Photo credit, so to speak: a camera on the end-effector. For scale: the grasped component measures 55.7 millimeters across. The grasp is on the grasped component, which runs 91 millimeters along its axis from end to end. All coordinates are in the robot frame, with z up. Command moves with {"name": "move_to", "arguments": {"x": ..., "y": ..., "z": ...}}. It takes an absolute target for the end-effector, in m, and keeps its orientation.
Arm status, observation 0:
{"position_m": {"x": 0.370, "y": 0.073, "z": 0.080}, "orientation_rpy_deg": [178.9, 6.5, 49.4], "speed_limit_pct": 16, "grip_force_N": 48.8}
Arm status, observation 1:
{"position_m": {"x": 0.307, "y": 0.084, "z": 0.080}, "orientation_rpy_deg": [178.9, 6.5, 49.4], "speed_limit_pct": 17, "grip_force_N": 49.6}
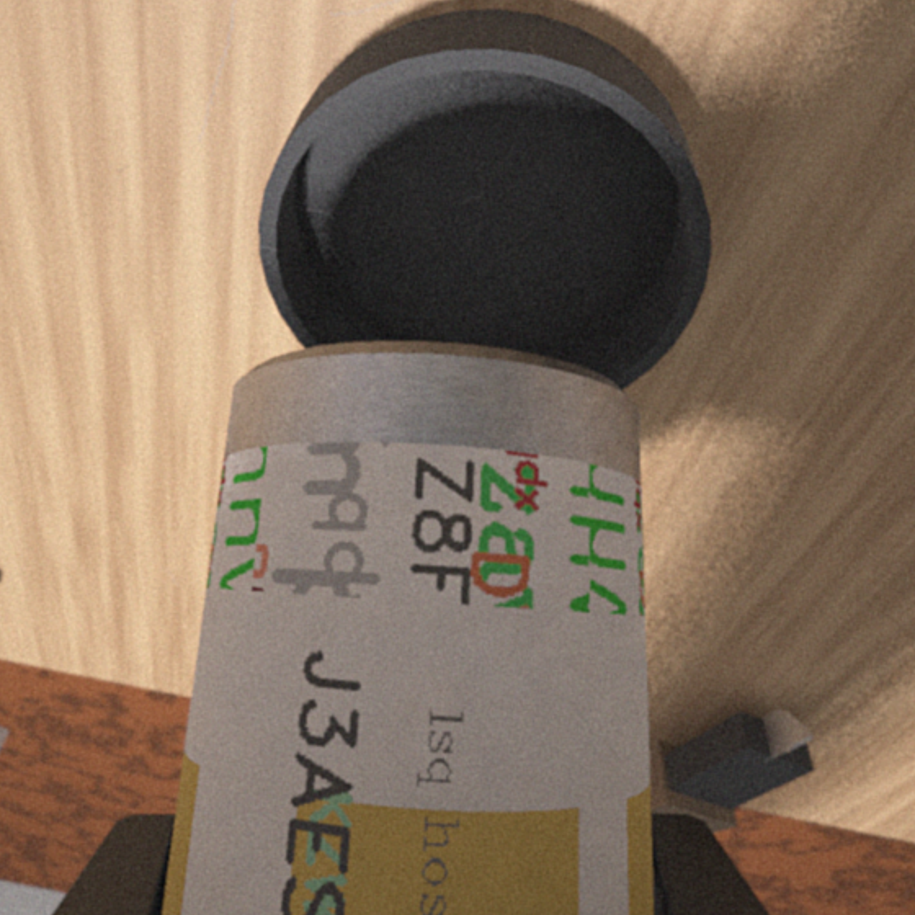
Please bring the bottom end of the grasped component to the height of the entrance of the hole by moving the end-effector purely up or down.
{"name": "move_to", "arguments": {"x": 0.307, "y": 0.084, "z": 0.060}}
